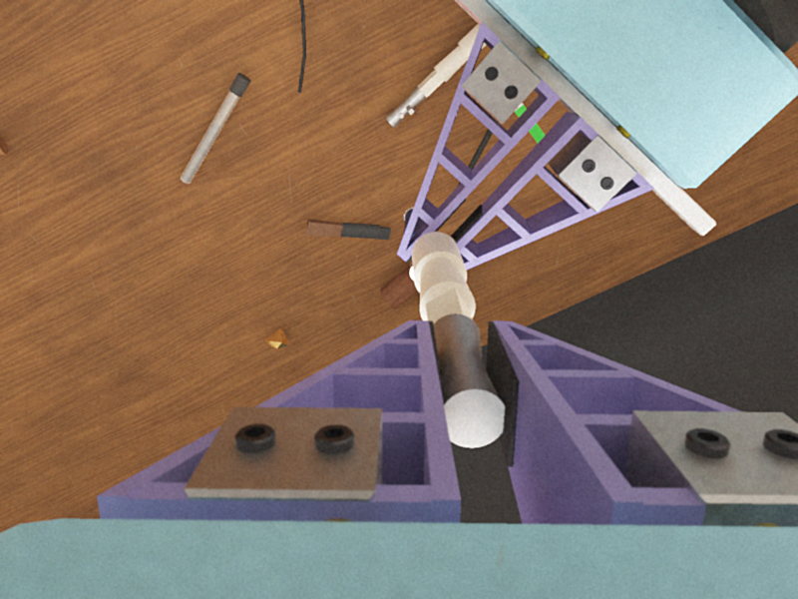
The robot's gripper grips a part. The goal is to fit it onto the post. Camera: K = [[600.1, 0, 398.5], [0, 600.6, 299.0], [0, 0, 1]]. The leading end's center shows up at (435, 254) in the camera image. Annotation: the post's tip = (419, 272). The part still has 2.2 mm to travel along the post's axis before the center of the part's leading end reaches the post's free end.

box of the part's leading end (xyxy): [411, 231, 458, 276]
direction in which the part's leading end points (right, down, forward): [-0.01, -0.35, 0.94]
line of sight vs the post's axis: 14°
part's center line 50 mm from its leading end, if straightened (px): (444, 296)
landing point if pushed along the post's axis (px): (434, 253)
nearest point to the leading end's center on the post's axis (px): (419, 274)
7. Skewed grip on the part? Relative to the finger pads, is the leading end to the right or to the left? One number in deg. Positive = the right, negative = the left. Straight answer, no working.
-1
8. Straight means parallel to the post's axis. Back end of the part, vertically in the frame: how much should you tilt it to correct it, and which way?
4°, up
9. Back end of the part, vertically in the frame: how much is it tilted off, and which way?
4°, down
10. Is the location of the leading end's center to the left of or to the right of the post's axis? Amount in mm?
right, 5.1 mm
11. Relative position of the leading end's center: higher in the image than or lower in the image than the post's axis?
higher
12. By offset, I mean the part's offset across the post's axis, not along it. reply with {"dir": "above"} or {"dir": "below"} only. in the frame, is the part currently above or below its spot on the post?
{"dir": "above"}
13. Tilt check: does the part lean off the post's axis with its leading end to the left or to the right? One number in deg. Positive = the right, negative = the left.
-1
